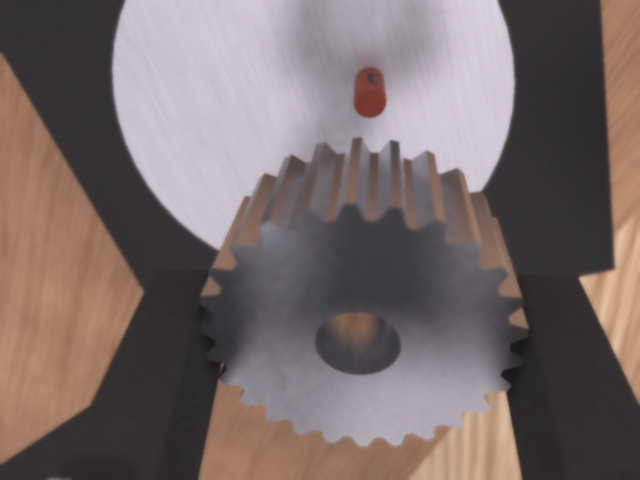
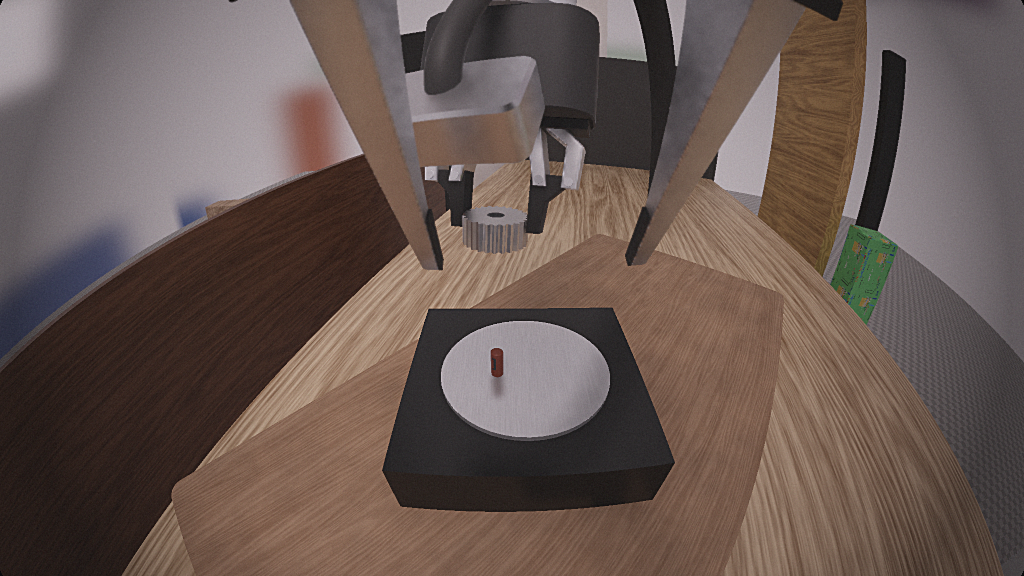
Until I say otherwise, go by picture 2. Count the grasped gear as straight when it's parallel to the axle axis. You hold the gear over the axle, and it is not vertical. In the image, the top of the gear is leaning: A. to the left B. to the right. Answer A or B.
B
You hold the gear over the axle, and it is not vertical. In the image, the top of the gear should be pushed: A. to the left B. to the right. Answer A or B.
A
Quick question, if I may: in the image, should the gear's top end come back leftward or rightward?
It should come back 3° leftward.
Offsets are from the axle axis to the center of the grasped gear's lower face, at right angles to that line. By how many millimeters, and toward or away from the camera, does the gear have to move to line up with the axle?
3.8 mm away from the camera.
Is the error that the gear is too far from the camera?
No
